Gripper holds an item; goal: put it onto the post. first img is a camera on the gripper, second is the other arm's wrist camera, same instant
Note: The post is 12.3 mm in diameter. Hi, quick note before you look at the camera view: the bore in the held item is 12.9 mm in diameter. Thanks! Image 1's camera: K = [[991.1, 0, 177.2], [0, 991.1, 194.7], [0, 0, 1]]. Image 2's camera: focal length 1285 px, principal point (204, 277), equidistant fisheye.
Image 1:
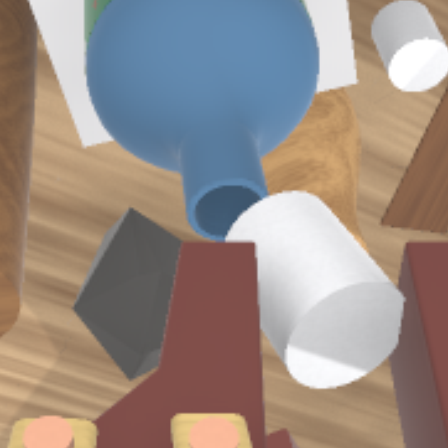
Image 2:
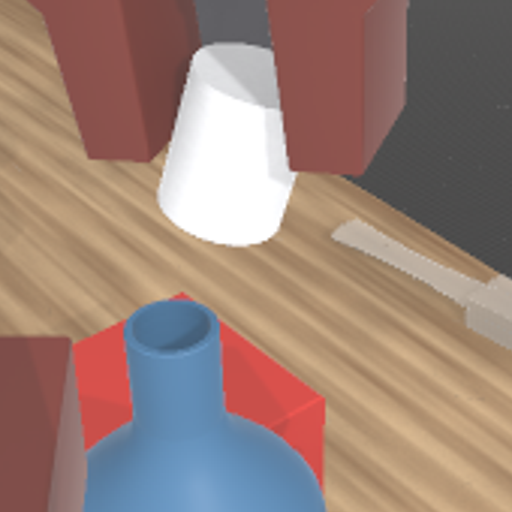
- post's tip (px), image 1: (228, 211)
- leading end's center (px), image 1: (276, 241)
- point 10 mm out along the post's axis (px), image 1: (237, 260)
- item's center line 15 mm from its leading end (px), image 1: (330, 313)
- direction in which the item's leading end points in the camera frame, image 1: [-0.35, -0.53, 0.77]
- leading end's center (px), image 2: (218, 209)
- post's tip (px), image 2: (171, 326)
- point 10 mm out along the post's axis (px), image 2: (165, 261)
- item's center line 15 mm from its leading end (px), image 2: (248, 106)
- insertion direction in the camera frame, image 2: [0.06, 0.82, 0.57]
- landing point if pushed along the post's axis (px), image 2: (224, 301)
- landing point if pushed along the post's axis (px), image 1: (260, 171)

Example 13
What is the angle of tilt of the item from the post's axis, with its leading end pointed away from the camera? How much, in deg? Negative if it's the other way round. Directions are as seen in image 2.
+2

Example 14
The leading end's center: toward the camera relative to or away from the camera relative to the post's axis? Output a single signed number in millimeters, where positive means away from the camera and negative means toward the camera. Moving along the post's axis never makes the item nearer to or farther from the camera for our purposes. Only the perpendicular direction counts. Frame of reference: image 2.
+4.6

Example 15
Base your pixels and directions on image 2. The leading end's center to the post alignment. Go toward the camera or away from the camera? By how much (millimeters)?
toward, 4.6 mm

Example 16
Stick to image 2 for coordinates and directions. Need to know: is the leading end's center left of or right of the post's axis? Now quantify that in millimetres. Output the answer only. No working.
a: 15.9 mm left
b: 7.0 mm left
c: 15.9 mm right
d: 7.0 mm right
d

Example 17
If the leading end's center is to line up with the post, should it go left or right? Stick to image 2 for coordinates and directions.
left

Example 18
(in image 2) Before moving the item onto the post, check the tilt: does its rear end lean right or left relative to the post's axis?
right

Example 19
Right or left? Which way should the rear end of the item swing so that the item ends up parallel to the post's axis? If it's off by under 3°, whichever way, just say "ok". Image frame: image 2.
left

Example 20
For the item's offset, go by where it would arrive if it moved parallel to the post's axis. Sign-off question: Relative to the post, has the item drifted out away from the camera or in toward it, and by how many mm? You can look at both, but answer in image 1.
In toward the camera, 6.3 mm

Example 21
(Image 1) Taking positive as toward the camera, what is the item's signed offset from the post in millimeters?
+6.3 mm
